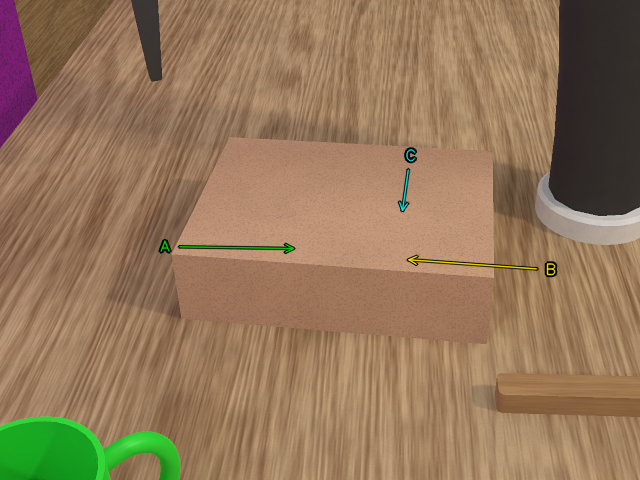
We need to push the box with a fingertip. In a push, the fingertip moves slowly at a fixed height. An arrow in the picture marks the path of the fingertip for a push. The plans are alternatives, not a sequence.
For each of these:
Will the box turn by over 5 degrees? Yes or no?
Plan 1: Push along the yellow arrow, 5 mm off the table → No
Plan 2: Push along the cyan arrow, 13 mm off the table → Yes
